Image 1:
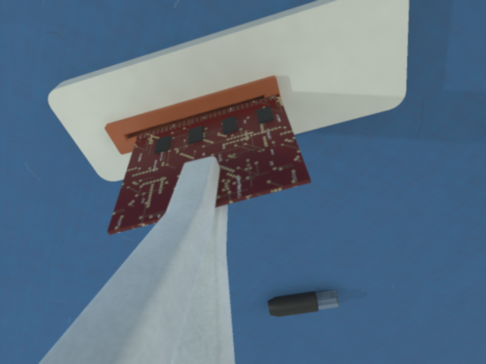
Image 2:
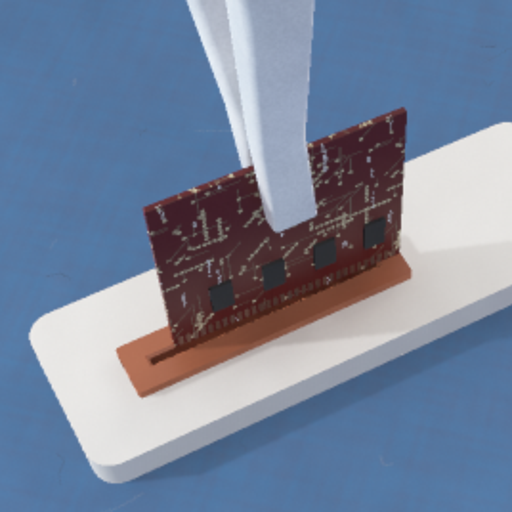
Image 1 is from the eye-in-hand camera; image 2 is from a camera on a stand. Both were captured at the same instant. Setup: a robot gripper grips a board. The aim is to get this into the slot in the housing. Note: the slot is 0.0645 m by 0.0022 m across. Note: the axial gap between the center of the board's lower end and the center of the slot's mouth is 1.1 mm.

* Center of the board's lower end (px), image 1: (206, 116)
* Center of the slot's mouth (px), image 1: (193, 118)
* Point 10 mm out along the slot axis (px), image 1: (190, 129)
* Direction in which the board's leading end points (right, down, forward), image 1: [-0.08, -0.65, 0.75]
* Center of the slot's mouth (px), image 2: (266, 309)
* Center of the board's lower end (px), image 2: (288, 297)
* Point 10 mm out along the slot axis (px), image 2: (262, 286)
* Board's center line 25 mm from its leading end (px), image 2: (284, 240)
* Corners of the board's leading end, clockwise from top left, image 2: (176, 341), (392, 251), (395, 255), (179, 346)
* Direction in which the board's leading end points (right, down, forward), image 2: [-0.07, 0.44, 0.90]
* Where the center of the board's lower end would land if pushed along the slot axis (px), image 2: (289, 300)
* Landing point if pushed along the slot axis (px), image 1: (207, 115)
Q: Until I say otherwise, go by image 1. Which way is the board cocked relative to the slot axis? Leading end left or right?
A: Left
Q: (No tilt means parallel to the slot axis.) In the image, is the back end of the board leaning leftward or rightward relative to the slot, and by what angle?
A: Rightward, 3.1°
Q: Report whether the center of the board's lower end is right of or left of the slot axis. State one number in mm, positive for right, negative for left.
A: 5.7
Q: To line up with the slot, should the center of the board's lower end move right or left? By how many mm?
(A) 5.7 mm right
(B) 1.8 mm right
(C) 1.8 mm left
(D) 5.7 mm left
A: D
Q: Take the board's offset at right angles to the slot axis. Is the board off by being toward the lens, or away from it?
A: Toward the lens, 3.0 mm.
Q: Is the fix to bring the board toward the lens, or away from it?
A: Away from the lens, 3.0 mm.
